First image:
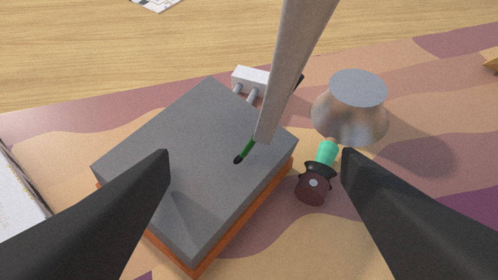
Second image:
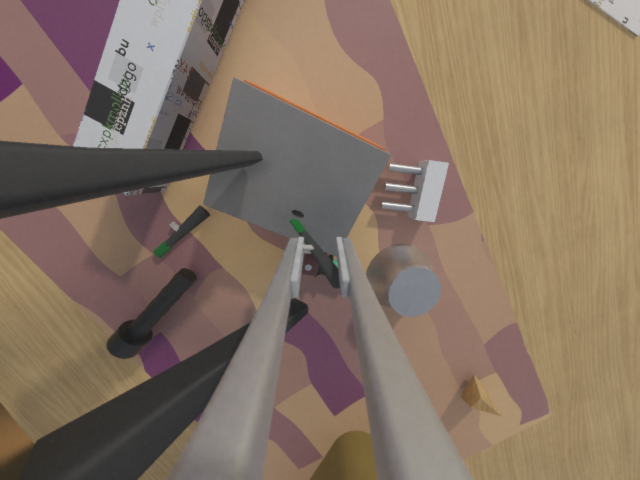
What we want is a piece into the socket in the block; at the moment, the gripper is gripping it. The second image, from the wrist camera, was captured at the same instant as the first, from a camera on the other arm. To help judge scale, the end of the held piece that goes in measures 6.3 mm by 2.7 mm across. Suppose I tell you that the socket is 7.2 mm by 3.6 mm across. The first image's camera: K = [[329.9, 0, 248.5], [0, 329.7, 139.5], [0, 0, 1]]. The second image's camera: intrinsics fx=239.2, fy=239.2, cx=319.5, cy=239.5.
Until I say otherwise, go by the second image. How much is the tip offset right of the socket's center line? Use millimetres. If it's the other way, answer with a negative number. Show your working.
Tip at (294, 221), socket at (297, 214)
Gap along the axis ≈ 6.6 mm
Pushed straight in, it lands at (295, 216)
Its miss has a component of 1.4 px left
Scale that way ≈ 1.88 px/mm
Offset = 1.4 / 1.88 = 0.7 mm
=> -0.7
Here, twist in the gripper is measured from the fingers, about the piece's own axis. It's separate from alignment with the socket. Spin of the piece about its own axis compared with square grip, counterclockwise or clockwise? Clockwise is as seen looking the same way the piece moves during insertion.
clockwise
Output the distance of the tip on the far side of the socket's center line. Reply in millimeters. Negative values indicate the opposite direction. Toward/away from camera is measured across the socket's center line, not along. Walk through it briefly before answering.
The second image: tip at (294, 221), socket at (297, 214)
The first image: tip at (243, 155), socket at (238, 159)
Let g be the gap along the axis, d the offset away from the second image's camera, and s the offset to the right in the second image
s ≈ -0.7 mm
In the second image it looks 4.0 mm out along the axis: 0.34 g + 0.94 d + 0.01 s = 4.0
In the first image it looks 2.1 mm out along the axis: 0.5 g - 0.3 d + 0.82 s = 2.1
Solving: g = 6.5 mm, d = 1.9 mm
=> 1.9
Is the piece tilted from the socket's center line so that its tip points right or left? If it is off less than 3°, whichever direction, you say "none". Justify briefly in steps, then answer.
Tip at (294, 221)
30 mm back along its center line: (322, 259)
If it were straight, that would be at (287, 248)
The difference has a component of 38.4 px right
At about 2.4 px/mm, that's 38.4 / 2.4 = 16.0 mm
Its rear end leans asin(16.0 / 30) = 32° that way, so its tip points left
=> left
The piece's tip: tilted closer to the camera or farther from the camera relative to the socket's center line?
closer
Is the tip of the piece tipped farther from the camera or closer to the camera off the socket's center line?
closer
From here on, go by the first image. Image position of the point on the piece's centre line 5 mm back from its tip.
(248, 147)
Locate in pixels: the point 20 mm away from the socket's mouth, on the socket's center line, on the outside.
(244, 136)
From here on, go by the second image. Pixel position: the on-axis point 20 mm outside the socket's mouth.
(294, 228)
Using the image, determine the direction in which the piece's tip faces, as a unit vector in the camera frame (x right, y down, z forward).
[-0.48, -0.60, 0.64]
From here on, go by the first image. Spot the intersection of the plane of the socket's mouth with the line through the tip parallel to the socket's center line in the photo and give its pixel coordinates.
(241, 162)
